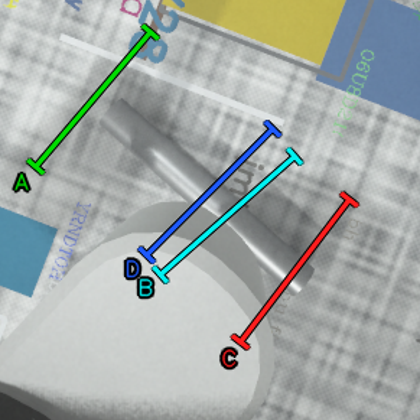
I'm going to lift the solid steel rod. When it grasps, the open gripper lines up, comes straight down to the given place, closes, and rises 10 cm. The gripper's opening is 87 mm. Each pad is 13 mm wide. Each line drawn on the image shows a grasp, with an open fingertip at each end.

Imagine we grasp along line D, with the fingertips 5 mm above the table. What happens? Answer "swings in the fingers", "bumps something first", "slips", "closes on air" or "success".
success
